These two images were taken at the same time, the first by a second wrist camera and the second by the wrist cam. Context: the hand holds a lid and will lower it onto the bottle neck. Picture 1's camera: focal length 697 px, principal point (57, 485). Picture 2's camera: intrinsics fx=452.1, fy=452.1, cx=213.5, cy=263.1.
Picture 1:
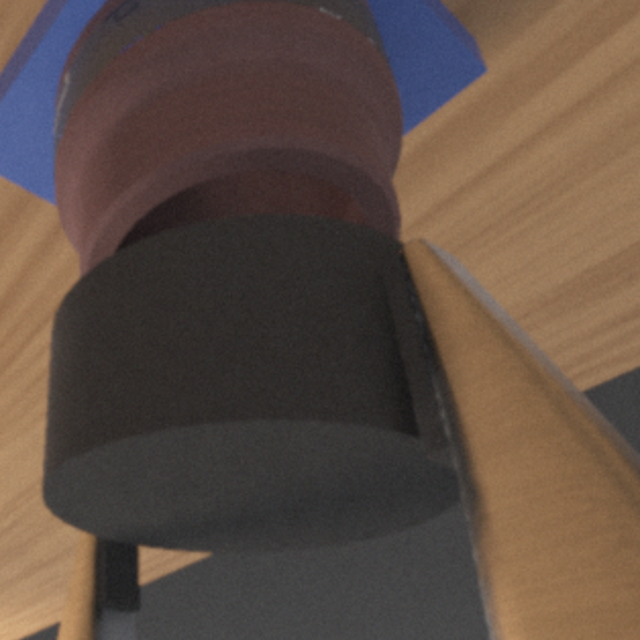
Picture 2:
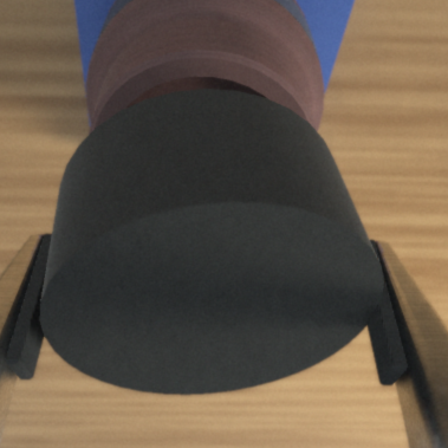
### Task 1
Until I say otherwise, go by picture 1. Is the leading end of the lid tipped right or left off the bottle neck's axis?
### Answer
right
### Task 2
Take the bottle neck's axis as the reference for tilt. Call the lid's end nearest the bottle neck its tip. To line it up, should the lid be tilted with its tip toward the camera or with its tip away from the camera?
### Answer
Tilt it 4.6° with its tip away from the camera.
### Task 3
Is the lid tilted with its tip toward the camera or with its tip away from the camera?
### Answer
It's tilted 4.6° with its tip toward the camera.
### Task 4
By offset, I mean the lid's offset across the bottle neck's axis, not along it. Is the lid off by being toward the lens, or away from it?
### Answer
Toward the lens, 1 mm.
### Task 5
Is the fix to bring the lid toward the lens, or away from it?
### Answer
Away from the lens, 1 mm.
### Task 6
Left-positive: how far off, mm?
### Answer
1 mm
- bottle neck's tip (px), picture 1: (234, 275)
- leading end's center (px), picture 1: (234, 340)
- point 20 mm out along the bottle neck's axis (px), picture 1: (249, 382)
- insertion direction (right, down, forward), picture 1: [0.00, -0.90, 0.43]
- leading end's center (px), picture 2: (201, 215)
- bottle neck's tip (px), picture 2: (203, 165)
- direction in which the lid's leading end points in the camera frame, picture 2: [-0.11, -0.77, 0.63]
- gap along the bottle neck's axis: 13 mm
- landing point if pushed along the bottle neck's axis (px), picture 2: (203, 172)
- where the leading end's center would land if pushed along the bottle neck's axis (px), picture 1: (224, 271)
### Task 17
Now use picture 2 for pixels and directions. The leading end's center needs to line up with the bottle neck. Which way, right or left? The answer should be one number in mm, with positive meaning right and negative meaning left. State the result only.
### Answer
0
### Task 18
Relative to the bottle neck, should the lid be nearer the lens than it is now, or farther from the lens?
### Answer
Nearer
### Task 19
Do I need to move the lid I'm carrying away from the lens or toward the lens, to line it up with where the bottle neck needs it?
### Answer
I need to move it toward the lens.
